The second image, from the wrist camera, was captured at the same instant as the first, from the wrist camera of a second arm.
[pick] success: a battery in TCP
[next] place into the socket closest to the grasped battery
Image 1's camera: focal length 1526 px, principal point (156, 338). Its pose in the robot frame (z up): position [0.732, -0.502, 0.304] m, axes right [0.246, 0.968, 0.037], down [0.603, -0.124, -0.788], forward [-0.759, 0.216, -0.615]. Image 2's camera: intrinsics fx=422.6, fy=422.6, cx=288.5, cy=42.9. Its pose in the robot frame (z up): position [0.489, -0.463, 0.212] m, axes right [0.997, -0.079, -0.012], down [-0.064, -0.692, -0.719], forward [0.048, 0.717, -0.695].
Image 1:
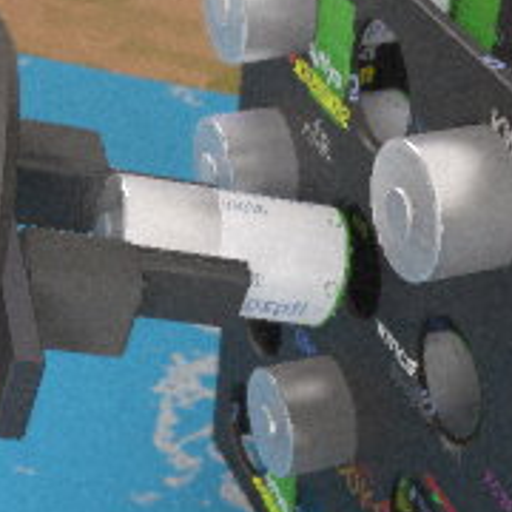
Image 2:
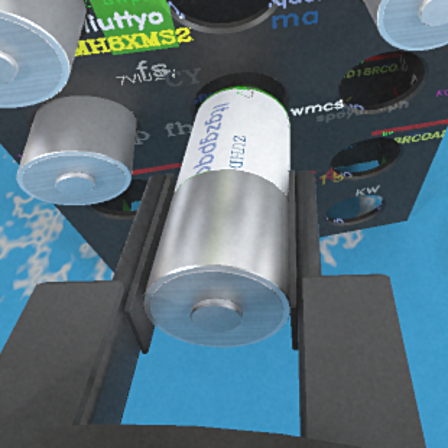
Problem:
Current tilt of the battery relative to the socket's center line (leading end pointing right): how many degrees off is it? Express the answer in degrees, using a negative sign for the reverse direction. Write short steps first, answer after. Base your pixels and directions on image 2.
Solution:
Leading end at (243, 123)
50 mm back along its center line: (217, 311)
If it were straight, that would be at (268, 333)
The difference has a component of 46.4 px left
At about 5.49 px/mm, that's 46.4 / 5.49 = 8.5 mm
Its rear end leans asin(8.5 / 50) = 10° that way, so its leading end points right
Answer: 10

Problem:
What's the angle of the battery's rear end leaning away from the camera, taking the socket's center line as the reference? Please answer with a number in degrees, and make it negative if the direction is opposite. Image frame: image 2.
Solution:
-14
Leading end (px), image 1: (325, 266)
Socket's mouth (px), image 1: (350, 261)
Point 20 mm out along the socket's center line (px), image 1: (266, 276)
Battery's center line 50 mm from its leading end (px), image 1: (105, 234)
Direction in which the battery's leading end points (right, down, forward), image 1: [0.94, 0.12, 0.31]
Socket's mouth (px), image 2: (240, 106)
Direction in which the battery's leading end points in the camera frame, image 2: [0.00, -0.50, 0.87]
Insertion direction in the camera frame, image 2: [-0.18, -0.68, 0.71]
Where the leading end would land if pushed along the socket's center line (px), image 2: (241, 106)
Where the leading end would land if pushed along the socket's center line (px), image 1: (350, 262)

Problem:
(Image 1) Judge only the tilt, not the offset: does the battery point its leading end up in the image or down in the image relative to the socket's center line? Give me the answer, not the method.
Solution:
Down

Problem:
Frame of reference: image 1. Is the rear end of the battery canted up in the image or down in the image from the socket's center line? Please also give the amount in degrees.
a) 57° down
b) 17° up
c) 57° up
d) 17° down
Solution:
b

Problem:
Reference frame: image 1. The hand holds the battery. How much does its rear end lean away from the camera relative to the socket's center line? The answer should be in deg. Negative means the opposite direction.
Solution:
-1
